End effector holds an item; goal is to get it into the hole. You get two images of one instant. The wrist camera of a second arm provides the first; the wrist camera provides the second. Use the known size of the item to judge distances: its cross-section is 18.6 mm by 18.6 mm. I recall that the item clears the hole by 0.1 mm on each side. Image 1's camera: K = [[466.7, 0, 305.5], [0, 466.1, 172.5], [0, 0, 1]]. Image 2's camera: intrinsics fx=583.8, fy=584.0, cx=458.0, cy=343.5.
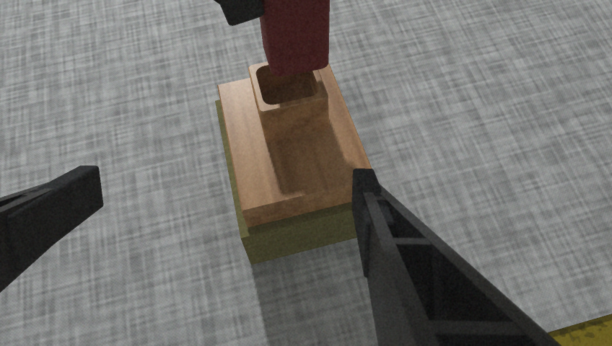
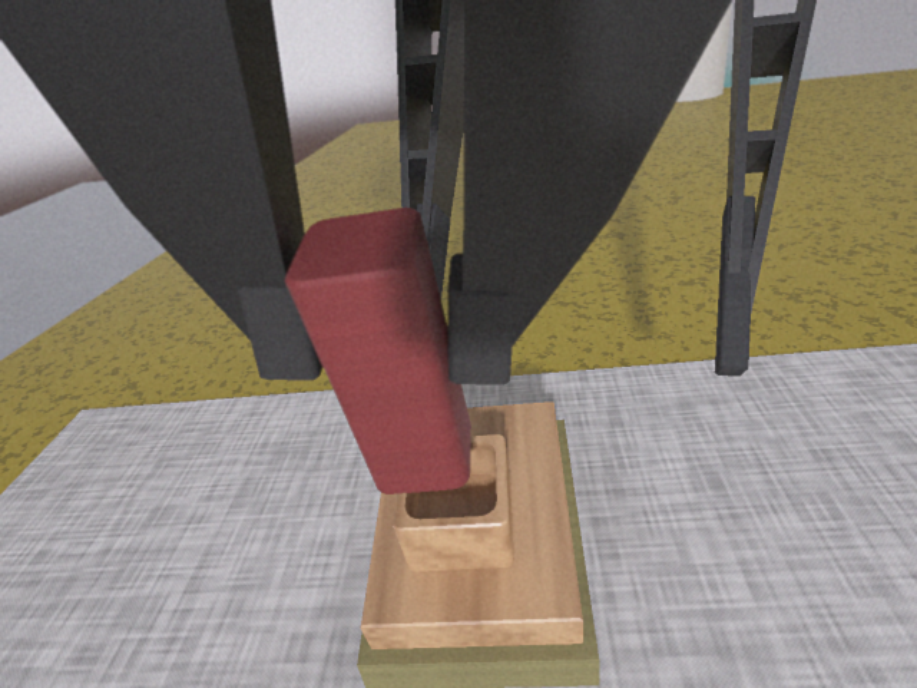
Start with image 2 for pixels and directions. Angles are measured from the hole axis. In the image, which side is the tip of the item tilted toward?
Right
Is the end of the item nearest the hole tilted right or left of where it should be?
right
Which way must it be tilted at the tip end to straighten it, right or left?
left
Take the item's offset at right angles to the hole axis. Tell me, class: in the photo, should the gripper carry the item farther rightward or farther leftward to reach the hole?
It should carry it farther rightward.
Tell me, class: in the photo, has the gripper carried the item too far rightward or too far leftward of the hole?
It has carried it too far leftward.
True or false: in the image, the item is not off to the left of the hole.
False
